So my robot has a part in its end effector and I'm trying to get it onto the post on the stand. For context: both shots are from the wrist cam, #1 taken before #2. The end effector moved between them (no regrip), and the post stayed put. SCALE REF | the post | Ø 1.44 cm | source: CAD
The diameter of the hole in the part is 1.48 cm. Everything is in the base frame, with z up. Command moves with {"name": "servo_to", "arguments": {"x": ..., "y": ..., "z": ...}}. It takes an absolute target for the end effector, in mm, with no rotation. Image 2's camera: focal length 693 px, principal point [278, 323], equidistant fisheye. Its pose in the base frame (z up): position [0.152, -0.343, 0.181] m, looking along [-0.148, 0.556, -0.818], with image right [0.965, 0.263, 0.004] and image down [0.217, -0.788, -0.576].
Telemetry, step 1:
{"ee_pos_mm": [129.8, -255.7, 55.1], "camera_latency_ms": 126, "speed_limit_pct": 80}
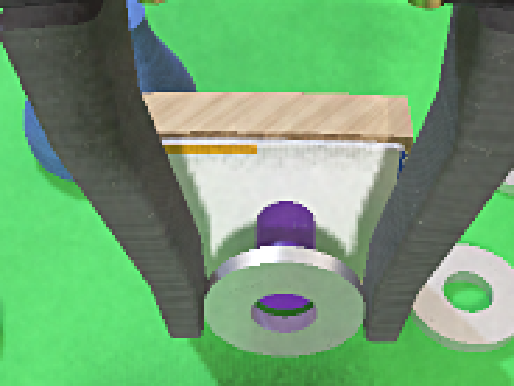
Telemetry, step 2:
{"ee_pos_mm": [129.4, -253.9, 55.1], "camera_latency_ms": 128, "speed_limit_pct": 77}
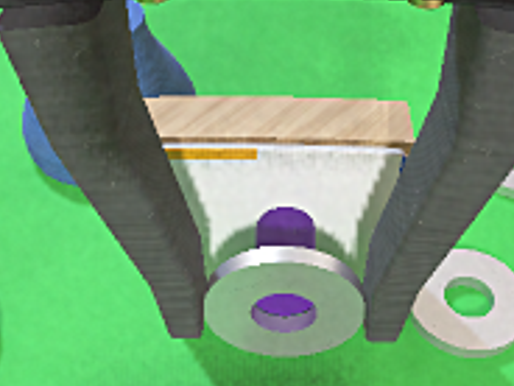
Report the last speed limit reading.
77%

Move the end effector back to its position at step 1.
{"name": "servo_to", "arguments": {"x": 129.8, "y": -255.7, "z": 55.1}}
